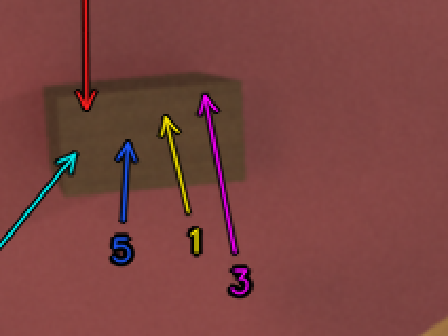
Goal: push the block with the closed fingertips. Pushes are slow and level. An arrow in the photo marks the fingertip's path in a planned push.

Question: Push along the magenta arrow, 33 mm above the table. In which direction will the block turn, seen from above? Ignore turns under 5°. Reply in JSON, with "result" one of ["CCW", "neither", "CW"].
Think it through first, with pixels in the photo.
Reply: The push goes from (234, 252) to (204, 95).
In the photo, it goes mostly up.
The center of mass is at (135, 129). Projected to the push's height, it's at (142, 133).
The push's line passes right of the center of mass.
Pushing up, right of the center of mass, turns it counterclockwise.
Answer: {"result": "CCW"}
